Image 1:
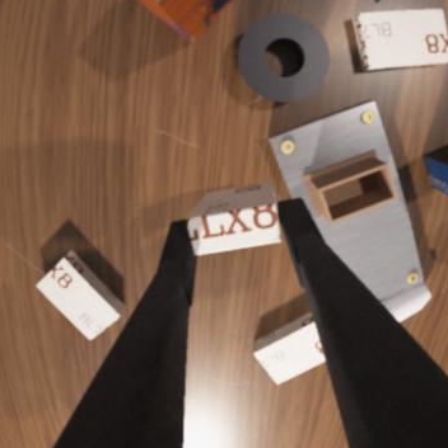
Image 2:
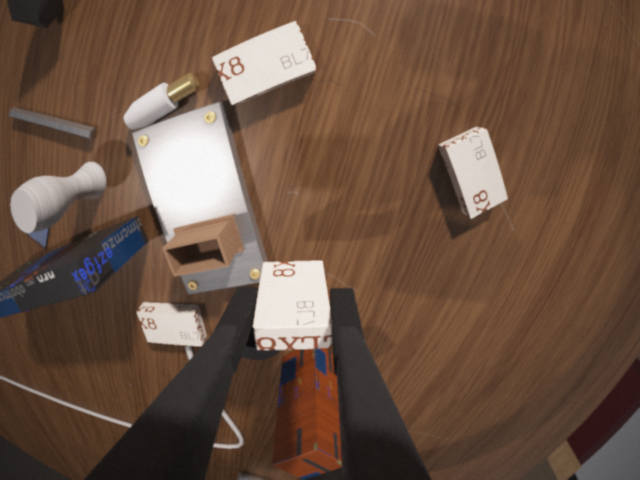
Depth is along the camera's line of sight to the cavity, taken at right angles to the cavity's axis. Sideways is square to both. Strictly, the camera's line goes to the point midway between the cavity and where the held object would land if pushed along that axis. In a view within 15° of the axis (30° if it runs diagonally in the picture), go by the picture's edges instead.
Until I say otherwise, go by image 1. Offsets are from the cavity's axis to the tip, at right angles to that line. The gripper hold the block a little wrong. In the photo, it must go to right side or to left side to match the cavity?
Right side

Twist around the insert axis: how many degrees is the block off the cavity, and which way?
12°, clockwise

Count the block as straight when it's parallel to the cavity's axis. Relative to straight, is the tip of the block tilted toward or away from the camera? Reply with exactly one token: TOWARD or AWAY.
AWAY

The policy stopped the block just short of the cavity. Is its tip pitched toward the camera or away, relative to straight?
Its tip is pitched away from the camera.
